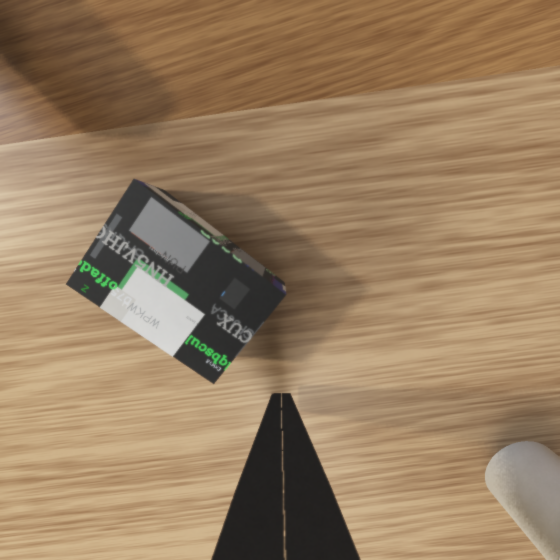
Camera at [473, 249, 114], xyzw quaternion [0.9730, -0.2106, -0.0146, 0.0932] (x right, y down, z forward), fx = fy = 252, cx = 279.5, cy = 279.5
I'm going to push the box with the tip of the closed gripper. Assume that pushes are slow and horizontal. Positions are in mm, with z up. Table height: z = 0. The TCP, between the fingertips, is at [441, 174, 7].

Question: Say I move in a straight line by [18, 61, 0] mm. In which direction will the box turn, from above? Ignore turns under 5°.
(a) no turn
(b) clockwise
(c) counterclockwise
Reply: c
